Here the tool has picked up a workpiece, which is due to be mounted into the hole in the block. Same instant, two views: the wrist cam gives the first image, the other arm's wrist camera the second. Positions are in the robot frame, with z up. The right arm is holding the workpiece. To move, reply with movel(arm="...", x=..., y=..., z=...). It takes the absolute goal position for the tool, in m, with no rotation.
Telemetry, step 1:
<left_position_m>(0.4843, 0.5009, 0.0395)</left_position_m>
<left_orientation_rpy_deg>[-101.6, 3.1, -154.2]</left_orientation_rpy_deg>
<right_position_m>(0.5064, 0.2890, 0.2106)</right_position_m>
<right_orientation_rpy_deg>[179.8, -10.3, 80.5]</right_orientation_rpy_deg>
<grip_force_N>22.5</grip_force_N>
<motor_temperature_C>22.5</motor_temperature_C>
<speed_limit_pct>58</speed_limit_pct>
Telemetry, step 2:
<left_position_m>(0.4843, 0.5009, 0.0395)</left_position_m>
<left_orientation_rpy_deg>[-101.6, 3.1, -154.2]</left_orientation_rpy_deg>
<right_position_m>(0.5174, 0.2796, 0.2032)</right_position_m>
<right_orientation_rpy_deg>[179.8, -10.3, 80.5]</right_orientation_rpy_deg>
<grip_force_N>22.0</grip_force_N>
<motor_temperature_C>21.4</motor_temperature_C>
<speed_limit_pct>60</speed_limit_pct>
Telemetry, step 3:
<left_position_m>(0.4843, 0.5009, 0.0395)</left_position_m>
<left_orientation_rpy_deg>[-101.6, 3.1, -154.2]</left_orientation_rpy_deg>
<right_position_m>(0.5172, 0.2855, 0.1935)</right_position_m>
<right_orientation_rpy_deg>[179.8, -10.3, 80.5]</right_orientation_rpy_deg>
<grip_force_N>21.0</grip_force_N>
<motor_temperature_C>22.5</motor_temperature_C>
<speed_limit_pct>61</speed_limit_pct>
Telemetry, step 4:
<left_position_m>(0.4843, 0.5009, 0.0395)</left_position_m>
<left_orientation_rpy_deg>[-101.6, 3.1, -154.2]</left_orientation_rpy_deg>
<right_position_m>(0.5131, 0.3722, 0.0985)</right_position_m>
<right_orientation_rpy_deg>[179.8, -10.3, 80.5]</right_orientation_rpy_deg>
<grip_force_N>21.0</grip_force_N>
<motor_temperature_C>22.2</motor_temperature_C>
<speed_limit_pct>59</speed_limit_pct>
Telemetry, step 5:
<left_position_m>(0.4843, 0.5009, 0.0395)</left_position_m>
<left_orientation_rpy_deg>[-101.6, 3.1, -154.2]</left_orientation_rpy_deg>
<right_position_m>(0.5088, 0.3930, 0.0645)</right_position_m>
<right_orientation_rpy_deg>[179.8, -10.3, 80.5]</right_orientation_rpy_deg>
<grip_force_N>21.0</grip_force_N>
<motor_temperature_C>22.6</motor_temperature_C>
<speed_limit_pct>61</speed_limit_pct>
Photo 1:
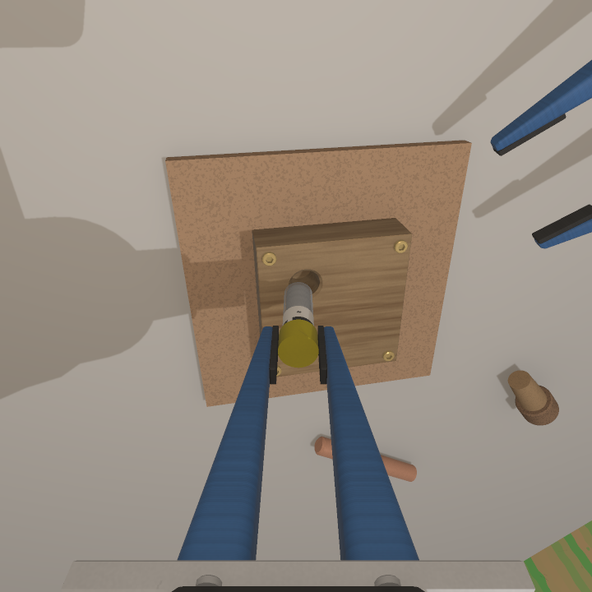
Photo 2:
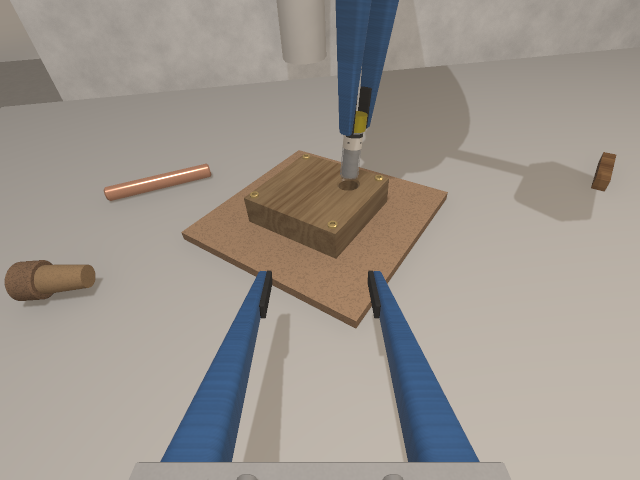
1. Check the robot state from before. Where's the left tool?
(0.4843, 0.5009, 0.0395)
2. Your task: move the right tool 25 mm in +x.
movel(arm="right", x=0.5338, y=0.3930, z=0.0645)
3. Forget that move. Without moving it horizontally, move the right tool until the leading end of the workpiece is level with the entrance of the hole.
movel(arm="right", x=0.5088, y=0.3930, z=0.0610)
